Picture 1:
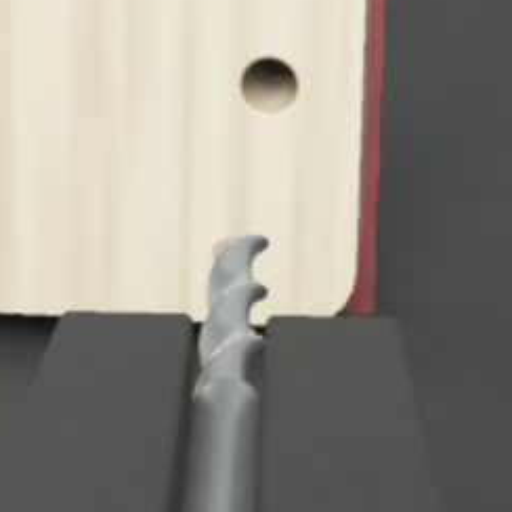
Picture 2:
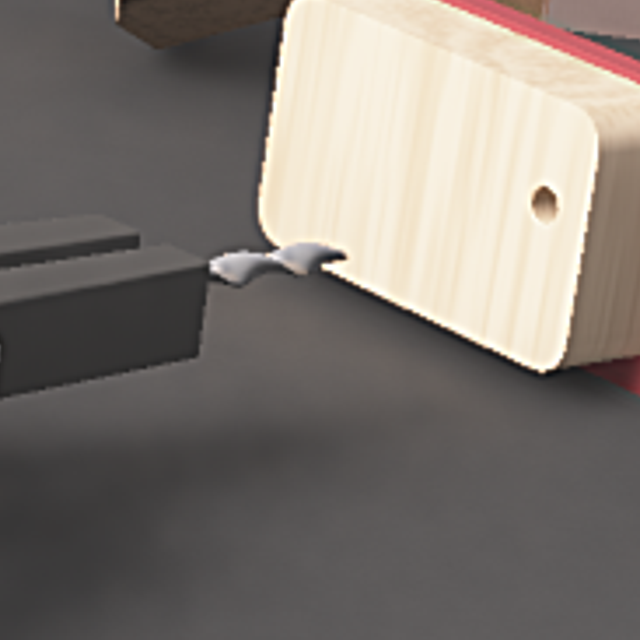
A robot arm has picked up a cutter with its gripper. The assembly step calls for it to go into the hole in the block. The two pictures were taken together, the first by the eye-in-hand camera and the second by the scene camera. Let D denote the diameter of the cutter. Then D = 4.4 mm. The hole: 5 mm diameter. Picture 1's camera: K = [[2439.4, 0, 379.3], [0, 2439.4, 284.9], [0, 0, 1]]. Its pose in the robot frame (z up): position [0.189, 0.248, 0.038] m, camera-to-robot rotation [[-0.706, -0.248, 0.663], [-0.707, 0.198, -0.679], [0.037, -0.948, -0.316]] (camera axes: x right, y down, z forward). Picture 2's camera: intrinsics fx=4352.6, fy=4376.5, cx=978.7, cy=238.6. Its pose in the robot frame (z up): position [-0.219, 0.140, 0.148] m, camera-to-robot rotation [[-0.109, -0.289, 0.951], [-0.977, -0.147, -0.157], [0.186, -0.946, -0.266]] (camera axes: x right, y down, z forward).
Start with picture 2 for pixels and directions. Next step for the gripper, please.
Swing the cutter's rear end 3° away from the camera, pivoting on its leading end. Move the cutter 3 mm up in the image. Then guide it straight in.
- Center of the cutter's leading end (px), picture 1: [240, 246]
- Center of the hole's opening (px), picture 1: [269, 86]
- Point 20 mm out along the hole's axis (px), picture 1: [250, 146]
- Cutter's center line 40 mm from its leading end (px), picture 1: [224, 455]
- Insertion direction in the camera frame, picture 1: [0.03, -0.31, 0.95]
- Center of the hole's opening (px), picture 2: [543, 205]
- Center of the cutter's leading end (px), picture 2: [335, 254]
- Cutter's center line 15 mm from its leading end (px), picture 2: [250, 268]
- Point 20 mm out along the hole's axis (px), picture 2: [434, 218]
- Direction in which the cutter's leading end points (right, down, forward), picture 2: [0.59, -0.11, 0.80]
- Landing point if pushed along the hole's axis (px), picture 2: [544, 228]
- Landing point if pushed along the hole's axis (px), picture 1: [277, 120]

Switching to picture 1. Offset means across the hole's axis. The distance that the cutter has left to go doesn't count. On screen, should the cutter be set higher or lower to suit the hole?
higher
